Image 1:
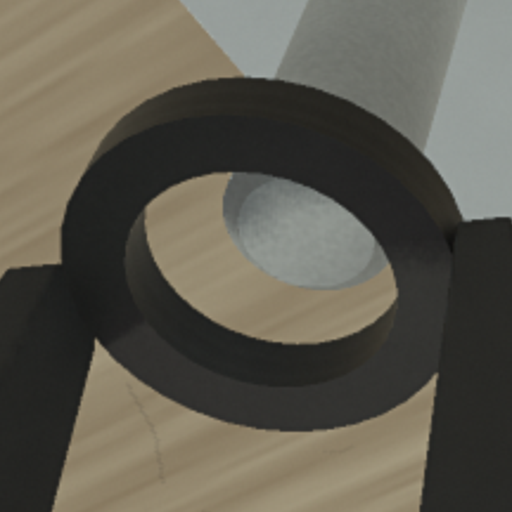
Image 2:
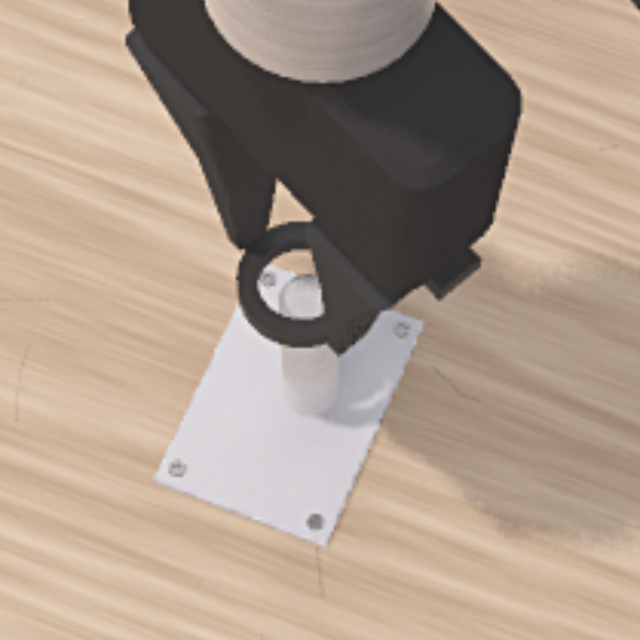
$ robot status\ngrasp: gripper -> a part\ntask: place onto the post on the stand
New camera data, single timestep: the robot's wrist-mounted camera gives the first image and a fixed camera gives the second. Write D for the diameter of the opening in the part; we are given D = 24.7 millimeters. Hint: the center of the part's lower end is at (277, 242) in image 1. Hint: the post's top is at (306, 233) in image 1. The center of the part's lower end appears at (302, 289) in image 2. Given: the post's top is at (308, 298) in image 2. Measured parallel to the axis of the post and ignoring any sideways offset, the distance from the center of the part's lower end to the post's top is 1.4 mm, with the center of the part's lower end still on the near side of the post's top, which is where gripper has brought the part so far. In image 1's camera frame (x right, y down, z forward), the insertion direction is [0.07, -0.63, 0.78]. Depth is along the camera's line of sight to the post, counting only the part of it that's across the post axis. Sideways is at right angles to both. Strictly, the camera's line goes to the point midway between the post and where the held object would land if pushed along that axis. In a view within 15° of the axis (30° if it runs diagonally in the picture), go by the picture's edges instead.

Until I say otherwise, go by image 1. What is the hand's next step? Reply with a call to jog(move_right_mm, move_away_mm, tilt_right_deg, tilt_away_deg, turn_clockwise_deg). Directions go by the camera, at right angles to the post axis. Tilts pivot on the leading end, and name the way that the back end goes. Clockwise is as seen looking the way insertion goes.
jog(2.2, -1.1, 0, 1, 0)
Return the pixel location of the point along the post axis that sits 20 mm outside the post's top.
(256, 373)
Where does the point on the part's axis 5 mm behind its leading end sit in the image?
(265, 275)
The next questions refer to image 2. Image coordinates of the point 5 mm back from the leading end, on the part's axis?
(302, 281)
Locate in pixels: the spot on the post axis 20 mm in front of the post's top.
(307, 264)
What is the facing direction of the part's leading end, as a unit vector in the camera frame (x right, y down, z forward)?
[-0.05, 0.41, 0.91]
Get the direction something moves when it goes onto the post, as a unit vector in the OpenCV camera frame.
[-0.04, 0.41, 0.91]
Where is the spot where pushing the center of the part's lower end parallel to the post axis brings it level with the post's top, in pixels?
(302, 291)
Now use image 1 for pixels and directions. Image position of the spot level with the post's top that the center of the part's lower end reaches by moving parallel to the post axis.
(280, 234)
